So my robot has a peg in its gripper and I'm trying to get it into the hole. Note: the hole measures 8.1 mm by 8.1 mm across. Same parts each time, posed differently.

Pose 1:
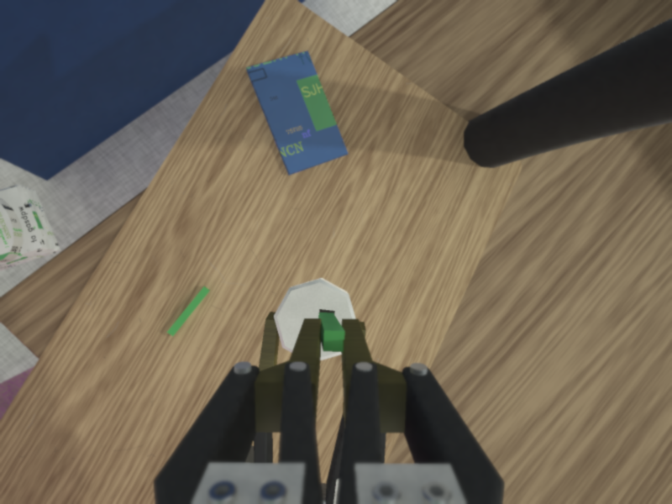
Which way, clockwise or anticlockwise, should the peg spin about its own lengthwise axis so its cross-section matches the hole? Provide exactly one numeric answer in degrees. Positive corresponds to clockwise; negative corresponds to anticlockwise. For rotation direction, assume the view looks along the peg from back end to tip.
3

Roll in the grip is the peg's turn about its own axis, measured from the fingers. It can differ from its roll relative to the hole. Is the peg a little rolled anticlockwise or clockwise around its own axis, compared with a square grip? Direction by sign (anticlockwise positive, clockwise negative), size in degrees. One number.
-2

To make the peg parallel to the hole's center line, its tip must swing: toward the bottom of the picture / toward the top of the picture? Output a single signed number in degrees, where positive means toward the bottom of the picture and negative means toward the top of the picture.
0
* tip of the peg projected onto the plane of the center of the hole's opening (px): (326, 317)
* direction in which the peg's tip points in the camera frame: [-0.08, 0.04, 1.00]

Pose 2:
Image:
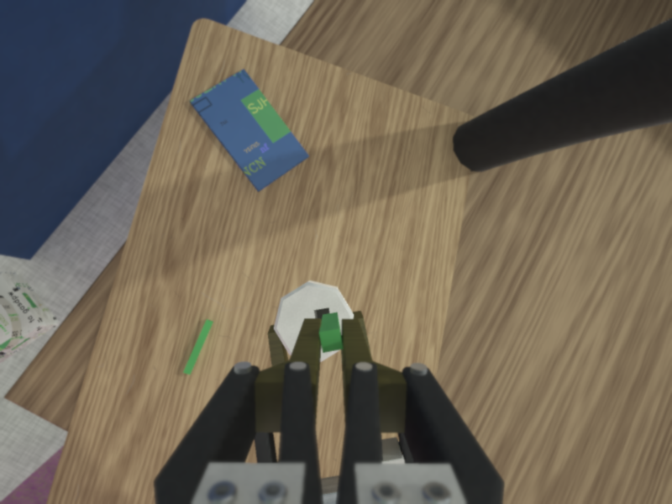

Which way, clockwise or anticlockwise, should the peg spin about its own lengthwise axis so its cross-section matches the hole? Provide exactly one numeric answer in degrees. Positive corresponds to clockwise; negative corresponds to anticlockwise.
1

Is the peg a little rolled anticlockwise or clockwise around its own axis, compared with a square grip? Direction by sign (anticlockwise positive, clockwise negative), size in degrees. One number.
11

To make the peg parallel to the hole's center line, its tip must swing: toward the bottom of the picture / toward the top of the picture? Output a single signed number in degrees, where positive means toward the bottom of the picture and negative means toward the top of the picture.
0
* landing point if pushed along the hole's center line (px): (331, 315)
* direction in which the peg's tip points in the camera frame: [-0.01, 0.04, 1.00]

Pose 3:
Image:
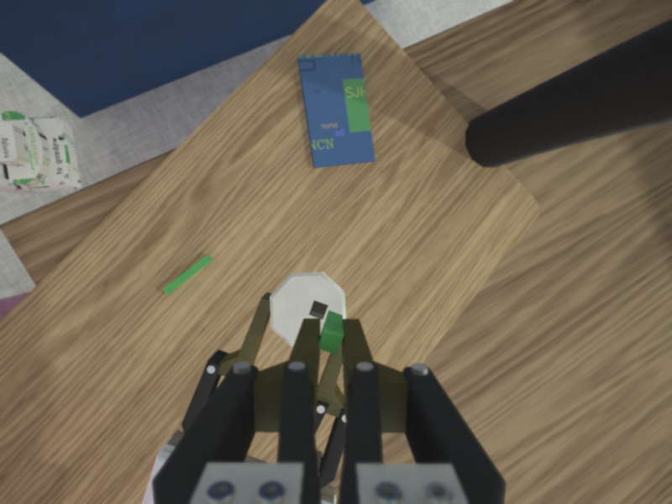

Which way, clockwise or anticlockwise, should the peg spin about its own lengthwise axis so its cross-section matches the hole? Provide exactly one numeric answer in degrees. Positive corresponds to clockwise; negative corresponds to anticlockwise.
0

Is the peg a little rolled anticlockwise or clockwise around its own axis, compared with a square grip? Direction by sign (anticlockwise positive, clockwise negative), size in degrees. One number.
-19

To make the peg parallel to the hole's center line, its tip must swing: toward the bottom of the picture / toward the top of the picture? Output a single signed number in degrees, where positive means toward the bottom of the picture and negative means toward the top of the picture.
1
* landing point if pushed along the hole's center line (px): (333, 315)
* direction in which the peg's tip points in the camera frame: [0.01, 0.03, 1.00]

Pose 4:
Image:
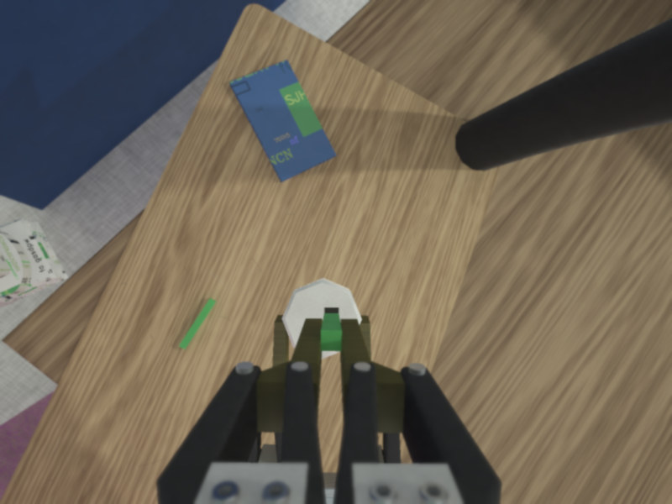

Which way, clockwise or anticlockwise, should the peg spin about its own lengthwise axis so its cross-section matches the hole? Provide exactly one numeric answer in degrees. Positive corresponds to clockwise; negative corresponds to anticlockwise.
0

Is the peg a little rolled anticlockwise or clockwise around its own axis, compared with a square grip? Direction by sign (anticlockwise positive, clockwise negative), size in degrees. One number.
0

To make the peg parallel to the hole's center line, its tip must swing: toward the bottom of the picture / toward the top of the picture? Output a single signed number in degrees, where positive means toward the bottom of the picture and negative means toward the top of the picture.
0
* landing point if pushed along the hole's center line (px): (331, 315)
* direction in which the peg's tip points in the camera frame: [-0.01, 0.04, 1.00]

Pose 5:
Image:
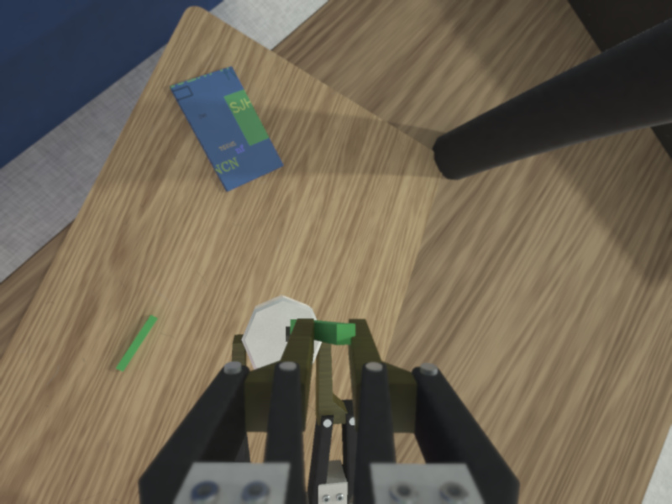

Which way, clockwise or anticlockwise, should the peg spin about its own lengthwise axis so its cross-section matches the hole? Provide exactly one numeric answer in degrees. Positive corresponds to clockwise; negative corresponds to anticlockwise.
-1

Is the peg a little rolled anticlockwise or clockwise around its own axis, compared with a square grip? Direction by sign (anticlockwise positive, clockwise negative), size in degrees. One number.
1

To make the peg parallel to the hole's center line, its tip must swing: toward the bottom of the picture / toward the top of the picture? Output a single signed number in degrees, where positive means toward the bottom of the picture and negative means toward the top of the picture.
-4
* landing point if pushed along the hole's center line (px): (294, 321)
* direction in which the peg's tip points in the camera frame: [-0.40, 0.12, 0.91]

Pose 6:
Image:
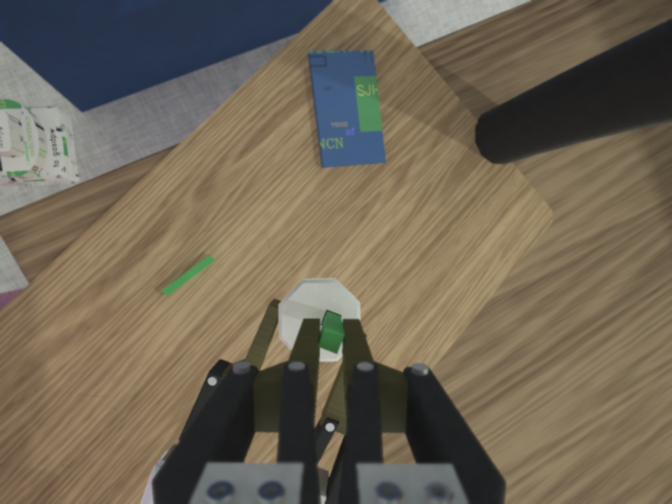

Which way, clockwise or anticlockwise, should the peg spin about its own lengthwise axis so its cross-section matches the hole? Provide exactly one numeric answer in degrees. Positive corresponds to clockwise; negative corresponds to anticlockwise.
0

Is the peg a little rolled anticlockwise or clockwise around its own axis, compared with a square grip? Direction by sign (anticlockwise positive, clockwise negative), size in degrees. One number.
-21

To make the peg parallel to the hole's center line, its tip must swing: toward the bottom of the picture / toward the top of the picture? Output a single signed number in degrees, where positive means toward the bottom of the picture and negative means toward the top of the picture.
0
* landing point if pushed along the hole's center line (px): (331, 320)
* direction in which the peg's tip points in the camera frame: [-0.01, 0.04, 1.00]

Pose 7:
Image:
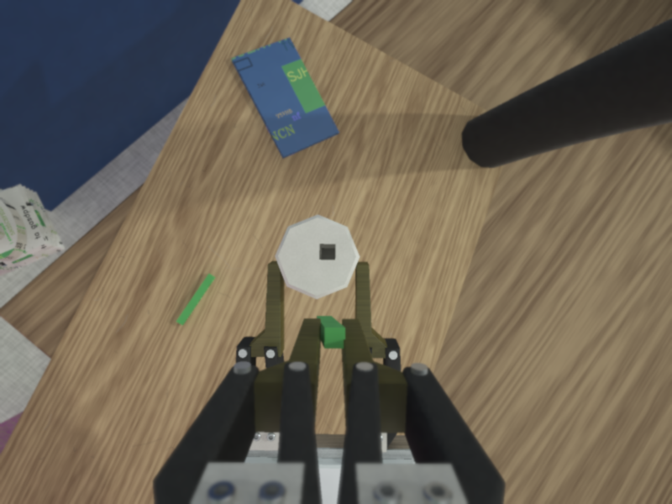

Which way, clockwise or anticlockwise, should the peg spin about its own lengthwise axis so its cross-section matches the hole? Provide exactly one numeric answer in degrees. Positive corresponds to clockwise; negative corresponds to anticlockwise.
0

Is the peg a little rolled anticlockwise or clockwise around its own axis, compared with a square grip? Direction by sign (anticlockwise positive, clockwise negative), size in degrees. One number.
0

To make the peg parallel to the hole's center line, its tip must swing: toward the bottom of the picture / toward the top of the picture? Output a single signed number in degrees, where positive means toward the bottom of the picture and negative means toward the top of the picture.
0
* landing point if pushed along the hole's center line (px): (324, 321)
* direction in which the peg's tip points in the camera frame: [-0.10, 0.08, 0.99]

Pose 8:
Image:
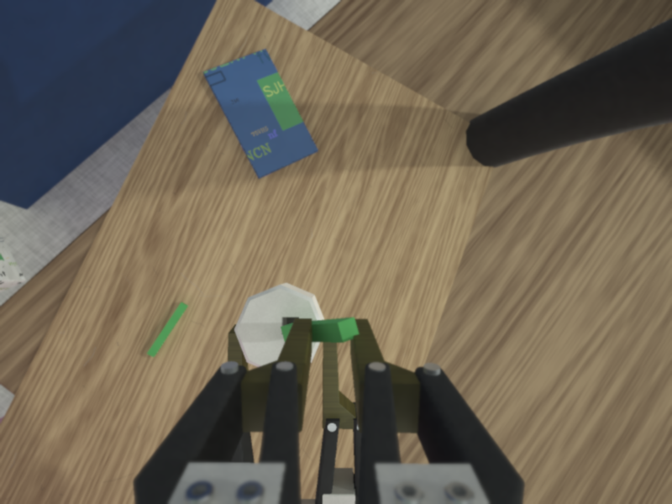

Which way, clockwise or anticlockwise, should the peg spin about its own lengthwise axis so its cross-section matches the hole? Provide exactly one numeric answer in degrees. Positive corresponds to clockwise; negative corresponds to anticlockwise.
16

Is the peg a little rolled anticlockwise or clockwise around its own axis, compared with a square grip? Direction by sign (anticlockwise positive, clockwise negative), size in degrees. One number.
18

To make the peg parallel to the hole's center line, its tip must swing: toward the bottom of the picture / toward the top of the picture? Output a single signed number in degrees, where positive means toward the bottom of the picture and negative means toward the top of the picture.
-8
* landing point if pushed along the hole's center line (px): (289, 331)
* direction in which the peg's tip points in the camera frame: [-0.48, 0.18, 0.86]
